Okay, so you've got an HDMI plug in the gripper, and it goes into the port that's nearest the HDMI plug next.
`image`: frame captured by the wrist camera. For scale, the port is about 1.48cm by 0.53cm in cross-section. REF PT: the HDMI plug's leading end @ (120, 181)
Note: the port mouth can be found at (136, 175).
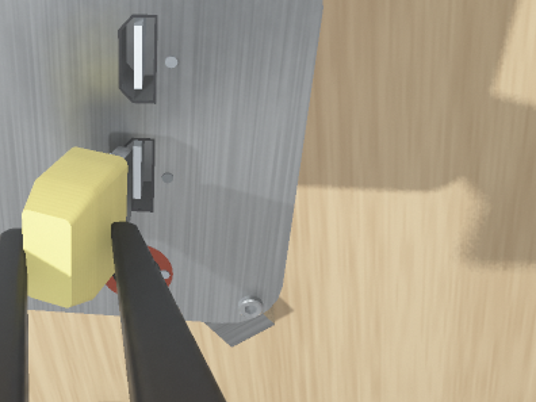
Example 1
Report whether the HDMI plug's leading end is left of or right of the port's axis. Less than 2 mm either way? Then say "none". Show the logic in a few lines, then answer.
Tip at (120, 181), port at (136, 175)
Gap along the axis ≈ 2.5 mm
Pushed straight in, it lands at (122, 173)
Its miss has a component of 14.9 px left
Scale that way ≈ 5.66 px/mm
Offset = 14.9 / 5.66 = 2.6 mm
=> Left
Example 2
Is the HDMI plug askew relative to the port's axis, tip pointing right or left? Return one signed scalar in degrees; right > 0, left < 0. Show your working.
Tip at (120, 181)
20 mm back along its center line: (69, 236)
If it were straight, that would be at (108, 254)
The difference has a component of 41.5 px left
At about 6.39 px/mm, that's 41.5 / 6.39 = 6.5 mm
Its tail end leans asin(6.5 / 20) = 19° that way, so its tip points right
=> 19
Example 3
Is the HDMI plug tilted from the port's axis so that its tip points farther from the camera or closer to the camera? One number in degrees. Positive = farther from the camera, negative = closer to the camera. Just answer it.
4
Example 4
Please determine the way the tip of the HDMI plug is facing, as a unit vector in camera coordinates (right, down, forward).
[0.45, -0.46, 0.77]
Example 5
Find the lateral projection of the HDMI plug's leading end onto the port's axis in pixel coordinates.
(135, 183)
